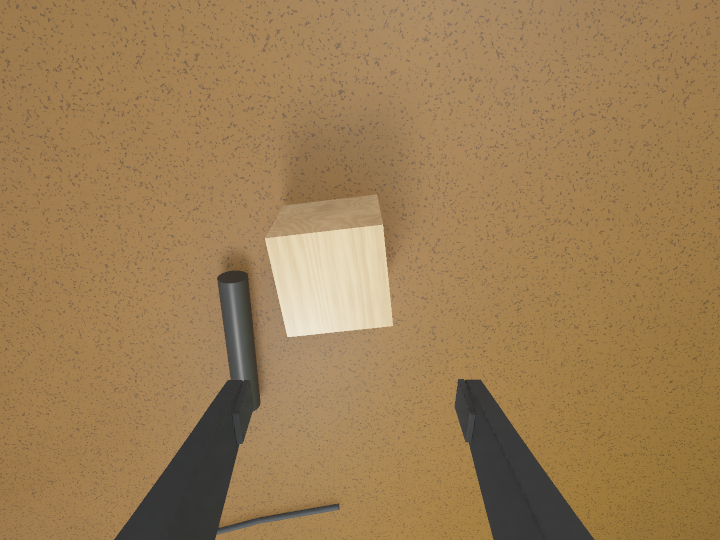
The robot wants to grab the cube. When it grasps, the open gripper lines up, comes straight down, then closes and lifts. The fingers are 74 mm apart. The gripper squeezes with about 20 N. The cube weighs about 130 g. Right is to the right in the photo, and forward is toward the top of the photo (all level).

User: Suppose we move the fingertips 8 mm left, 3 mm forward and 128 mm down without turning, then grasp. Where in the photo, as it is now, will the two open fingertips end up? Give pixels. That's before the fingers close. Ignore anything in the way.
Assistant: [283, 252] and [398, 252]

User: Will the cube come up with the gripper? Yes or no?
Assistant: Yes

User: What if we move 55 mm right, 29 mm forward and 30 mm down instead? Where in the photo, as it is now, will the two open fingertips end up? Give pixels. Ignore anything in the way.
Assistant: [398, 284] and [582, 284]

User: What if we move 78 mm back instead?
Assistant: [271, 530] and [438, 529]

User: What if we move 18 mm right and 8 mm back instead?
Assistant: [304, 410] and [502, 409]

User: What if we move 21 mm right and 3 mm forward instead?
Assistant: [308, 385] and [513, 385]

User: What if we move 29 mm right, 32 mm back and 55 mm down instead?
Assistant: [339, 367] and [482, 367]

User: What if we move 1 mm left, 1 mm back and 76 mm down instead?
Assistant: [283, 296] and [422, 295]

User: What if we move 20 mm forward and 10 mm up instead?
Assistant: [238, 366] and [468, 365]

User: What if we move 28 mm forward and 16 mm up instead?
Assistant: [229, 356] and [477, 356]
